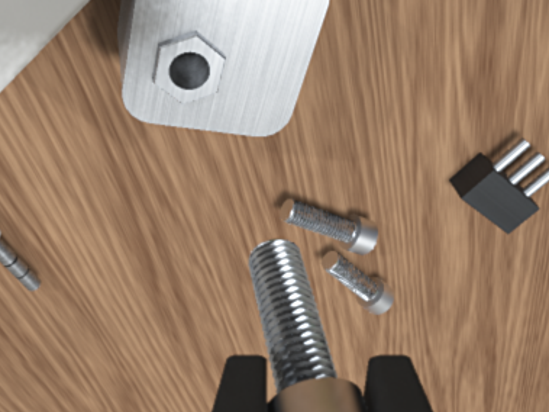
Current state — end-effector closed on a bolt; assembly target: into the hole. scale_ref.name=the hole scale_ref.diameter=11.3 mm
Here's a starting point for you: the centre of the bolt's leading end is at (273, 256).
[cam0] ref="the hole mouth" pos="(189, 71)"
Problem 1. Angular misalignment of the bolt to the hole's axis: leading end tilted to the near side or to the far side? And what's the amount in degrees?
near side, 2°

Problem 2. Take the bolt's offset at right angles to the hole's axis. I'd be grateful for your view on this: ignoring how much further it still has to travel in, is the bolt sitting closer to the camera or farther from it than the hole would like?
closer

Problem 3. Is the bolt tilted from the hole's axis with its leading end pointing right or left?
right
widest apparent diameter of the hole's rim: 42 px
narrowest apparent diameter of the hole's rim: 38 px
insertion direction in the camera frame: [-0.20, -0.67, 0.71]
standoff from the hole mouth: 78.3 mm
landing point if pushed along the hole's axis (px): (213, 57)
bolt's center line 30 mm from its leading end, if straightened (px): (314, 390)
